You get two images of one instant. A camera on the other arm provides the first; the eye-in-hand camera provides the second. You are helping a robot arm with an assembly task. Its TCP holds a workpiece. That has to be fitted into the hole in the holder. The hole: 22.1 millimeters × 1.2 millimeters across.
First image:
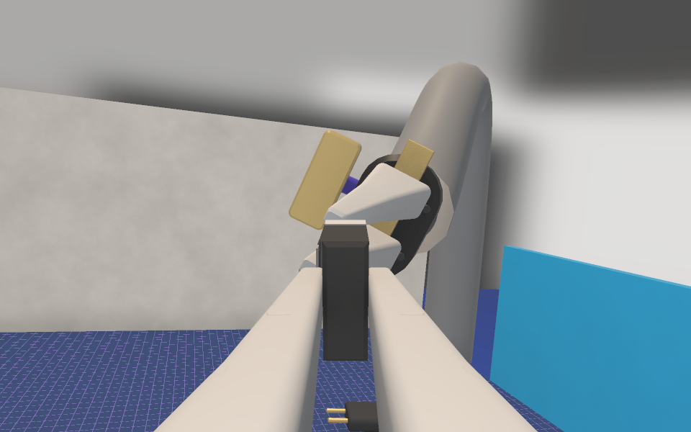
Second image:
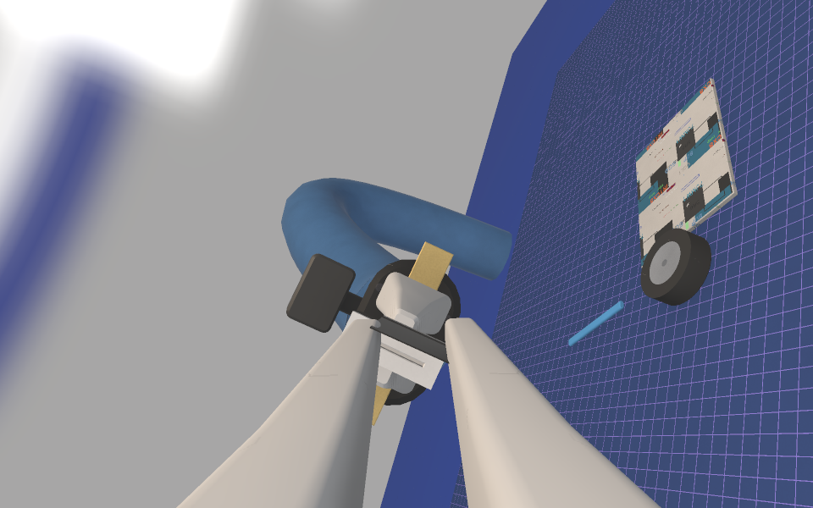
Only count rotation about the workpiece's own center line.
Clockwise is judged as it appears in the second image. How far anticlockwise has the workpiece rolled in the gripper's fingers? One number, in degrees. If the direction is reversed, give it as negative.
-25

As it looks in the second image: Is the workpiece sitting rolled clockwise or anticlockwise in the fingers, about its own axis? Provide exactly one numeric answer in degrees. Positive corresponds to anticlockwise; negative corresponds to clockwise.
-25

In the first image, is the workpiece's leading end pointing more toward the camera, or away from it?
toward
